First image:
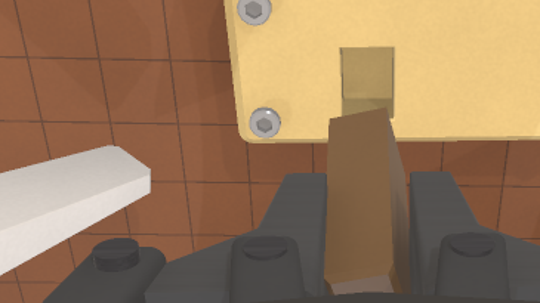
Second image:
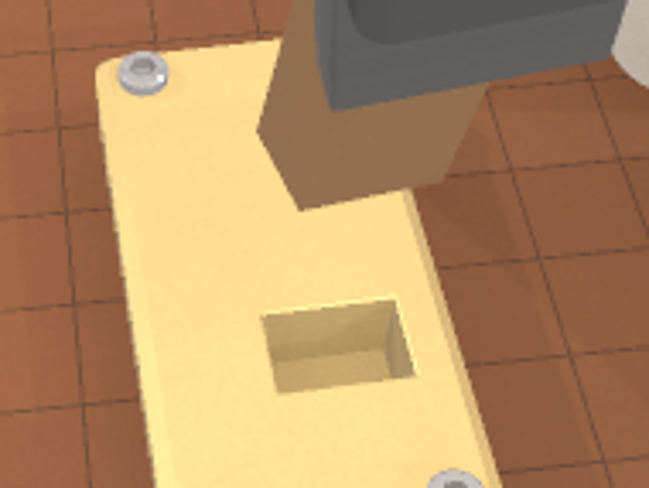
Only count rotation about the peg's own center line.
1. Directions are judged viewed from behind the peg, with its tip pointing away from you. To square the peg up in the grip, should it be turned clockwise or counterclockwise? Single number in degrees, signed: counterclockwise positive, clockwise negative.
-13
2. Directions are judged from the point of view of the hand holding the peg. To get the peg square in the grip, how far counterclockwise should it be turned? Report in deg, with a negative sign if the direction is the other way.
-13
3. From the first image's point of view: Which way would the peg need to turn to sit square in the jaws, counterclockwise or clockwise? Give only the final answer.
clockwise
